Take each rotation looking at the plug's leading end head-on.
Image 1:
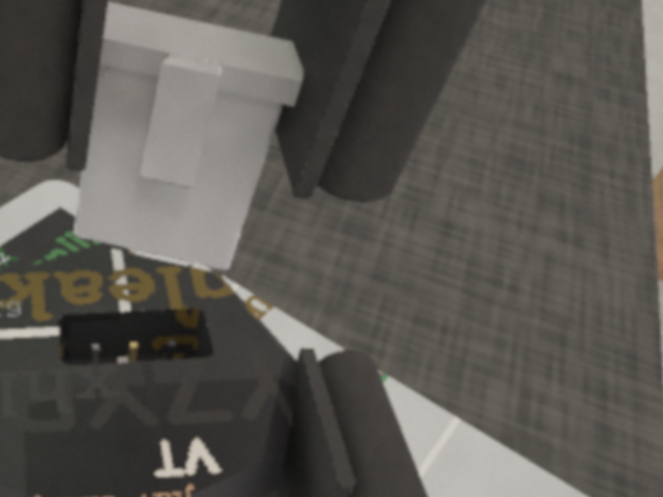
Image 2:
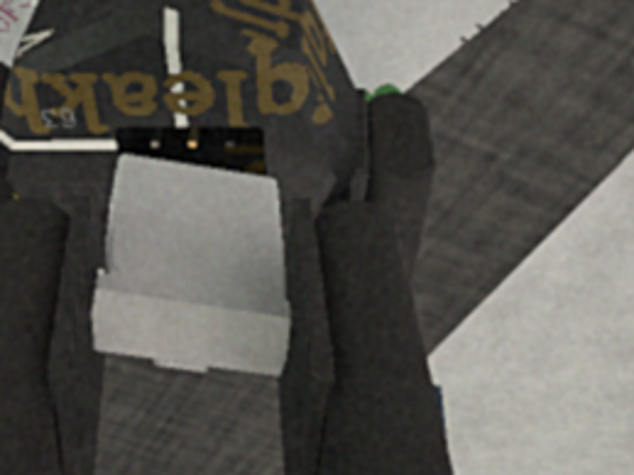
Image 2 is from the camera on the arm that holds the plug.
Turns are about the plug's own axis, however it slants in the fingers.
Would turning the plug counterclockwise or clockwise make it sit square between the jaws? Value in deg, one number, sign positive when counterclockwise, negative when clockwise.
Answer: -11
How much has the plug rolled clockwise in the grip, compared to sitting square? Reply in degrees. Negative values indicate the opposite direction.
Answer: -11
